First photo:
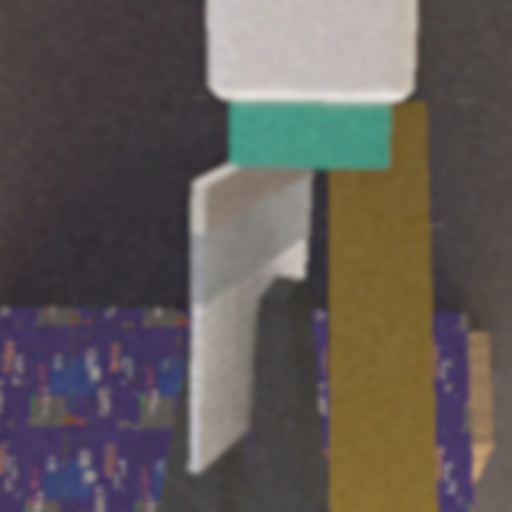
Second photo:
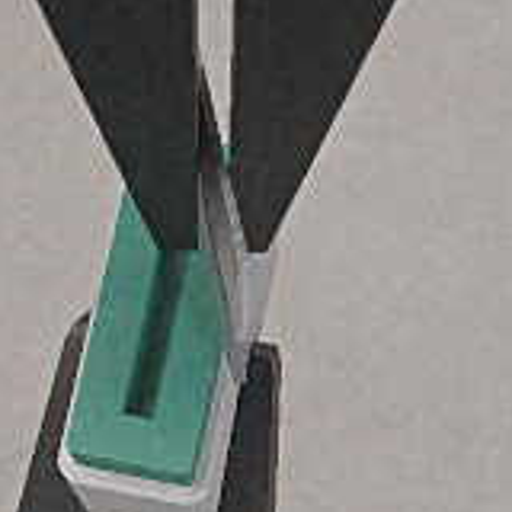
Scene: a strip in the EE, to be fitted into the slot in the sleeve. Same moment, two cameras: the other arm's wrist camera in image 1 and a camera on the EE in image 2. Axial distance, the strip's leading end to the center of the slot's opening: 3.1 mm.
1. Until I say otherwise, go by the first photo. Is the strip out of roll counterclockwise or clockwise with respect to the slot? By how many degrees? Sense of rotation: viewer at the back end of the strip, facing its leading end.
25° counterclockwise
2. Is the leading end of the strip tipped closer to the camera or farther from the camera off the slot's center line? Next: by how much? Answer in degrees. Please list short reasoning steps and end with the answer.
Leading end at (257, 154)
20 mm back along its center line: (250, 373)
If it were straight, that would be at (256, 378)
The difference has a component of 3.9 px farther from the camera
At about 4.18 px/mm, that's 3.9 / 4.18 = 0.9 mm
Its back end leans asin(0.9 / 20) = 3° that way, so its leading end points closer to the camera
Answer: 3° closer
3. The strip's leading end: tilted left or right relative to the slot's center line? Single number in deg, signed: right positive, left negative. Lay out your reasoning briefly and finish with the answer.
Leading end at (257, 154)
20 mm back along its center line: (250, 373)
If it were straight, that would be at (256, 378)
The difference has a component of 6.7 px left
At about 11.32 px/mm, that's 6.7 / 11.32 = 0.6 mm
Its back end leans asin(0.6 / 20) = 2° that way, so its leading end points right
Answer: 2
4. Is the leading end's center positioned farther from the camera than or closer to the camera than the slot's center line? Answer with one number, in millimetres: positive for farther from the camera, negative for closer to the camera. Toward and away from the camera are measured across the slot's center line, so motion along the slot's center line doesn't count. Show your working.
The first photo: leading end at (257, 154), slot at (310, 123)
The second photo: leading end at (214, 274), slot at (163, 299)
Let g be the gap along the axis, d the offset away from the first photo's camera, and s the offset to the right in the first photo
s ≈ -4.3 mm
In the first photo it looks 2.6 mm out along the axis: 0.98 g - 0.2 d = 2.6
In the second photo it looks 1.0 mm out along the axis: 0.35 g + 0.84 d + 0.41 s = 1.0
Solving: g = 3.1 mm, d = 2.0 mm
Answer: 2.0
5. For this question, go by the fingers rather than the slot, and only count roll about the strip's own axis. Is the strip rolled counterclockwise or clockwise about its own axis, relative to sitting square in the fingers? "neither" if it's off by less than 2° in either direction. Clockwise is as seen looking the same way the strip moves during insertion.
counterclockwise
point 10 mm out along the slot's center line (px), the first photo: (308, 242)
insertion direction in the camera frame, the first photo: [0.01, -0.93, -0.36]
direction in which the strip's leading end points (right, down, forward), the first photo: [0.04, -0.91, -0.41]
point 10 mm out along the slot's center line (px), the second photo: (153, 256)
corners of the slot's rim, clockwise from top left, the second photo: (175, 182), (202, 187), (151, 417), (123, 411)
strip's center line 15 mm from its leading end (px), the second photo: (214, 194)
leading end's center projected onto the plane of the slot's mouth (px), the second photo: (216, 287)
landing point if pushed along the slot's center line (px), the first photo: (257, 117)
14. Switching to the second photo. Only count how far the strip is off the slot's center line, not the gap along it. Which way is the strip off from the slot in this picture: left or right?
right
